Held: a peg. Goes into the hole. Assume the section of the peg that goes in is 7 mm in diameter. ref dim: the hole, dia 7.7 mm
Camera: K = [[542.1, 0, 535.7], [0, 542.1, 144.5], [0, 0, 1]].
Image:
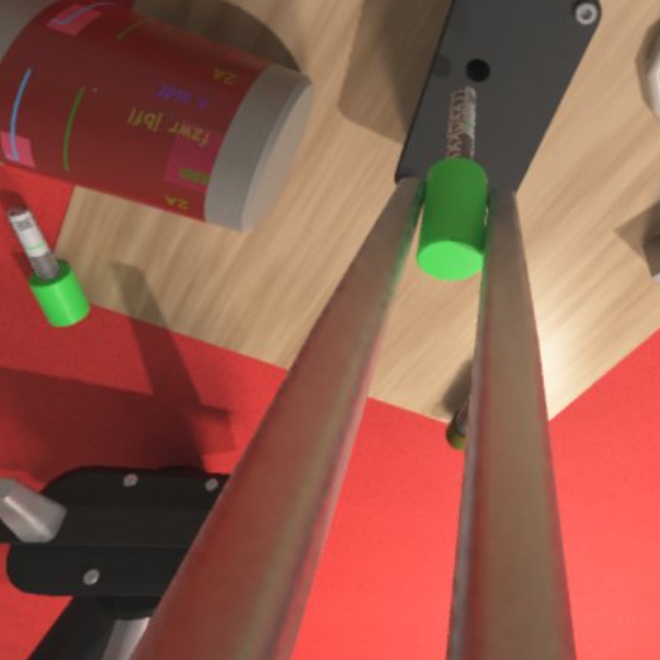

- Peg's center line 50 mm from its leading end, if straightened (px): [447, 202]
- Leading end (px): [464, 95]

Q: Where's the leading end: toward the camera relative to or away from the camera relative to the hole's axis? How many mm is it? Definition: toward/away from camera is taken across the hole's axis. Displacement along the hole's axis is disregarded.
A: Away, 4.3 mm

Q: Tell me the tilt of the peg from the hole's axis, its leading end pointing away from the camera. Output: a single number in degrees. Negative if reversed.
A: -8

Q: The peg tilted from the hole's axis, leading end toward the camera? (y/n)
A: Yes
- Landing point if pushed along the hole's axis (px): [466, 82]
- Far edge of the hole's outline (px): [476, 82]

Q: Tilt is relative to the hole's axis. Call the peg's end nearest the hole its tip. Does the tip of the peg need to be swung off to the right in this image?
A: Yes.

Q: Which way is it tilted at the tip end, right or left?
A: left
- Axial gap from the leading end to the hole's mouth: 9.1 mm
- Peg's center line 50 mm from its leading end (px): [453, 227]
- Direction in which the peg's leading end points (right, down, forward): [-0.05, -0.65, 0.75]

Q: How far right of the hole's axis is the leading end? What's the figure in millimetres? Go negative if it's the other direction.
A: -3.0
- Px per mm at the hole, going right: 3.3
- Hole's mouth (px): [477, 70]
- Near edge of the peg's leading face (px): [465, 85]
